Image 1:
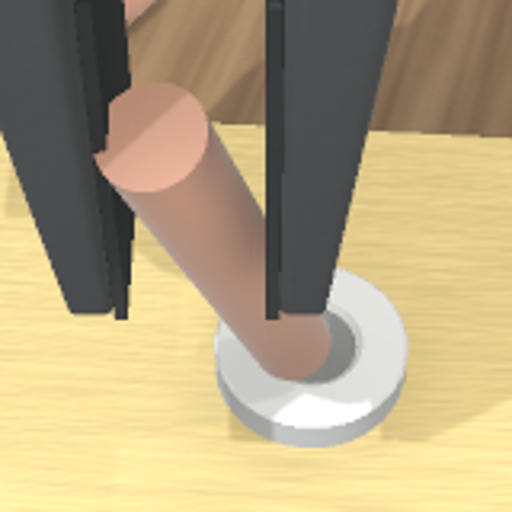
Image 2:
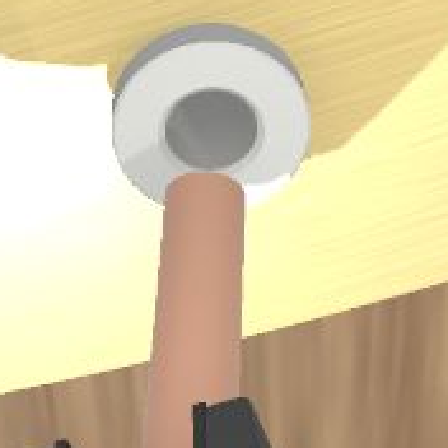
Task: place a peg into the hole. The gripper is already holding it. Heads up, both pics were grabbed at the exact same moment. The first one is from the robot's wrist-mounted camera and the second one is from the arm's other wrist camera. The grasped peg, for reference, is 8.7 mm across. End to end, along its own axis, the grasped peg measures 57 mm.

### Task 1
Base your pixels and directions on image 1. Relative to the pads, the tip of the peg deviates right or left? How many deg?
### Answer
Right, 12°
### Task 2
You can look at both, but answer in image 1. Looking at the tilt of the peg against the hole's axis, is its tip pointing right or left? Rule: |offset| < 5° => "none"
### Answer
Right
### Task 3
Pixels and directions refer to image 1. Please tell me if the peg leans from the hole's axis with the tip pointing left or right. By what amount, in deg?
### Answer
Right, 11°
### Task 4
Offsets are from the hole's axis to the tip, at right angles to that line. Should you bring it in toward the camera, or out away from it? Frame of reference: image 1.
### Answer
Out away from it
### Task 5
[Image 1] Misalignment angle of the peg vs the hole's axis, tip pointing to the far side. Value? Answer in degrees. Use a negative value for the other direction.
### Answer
+18
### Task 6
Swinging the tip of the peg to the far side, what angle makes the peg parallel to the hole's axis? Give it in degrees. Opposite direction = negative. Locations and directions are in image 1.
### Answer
-18
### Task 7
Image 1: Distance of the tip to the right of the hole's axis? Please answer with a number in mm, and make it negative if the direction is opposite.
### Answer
-2.2
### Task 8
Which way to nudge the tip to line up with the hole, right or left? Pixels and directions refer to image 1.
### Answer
Right
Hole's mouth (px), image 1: (311, 341)
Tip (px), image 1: (291, 342)
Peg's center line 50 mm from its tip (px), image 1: (174, 172)
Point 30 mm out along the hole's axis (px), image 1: (320, 175)
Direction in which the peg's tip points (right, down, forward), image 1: [0.20, 0.33, 0.92]
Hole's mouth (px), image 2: (211, 134)
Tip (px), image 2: (205, 196)
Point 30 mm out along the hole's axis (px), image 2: (230, 303)
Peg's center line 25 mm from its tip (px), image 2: (192, 404)
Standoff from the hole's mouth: 5.8 mm
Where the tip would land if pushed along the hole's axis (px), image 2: (202, 168)
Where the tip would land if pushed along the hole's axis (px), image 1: (291, 369)
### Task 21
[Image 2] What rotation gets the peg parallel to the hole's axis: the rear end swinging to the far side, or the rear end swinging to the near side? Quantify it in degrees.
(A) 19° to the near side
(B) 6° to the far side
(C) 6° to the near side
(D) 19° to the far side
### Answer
A
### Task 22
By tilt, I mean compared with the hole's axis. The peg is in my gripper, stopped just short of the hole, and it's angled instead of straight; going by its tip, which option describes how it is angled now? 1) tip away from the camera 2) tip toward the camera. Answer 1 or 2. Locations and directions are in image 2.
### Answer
2
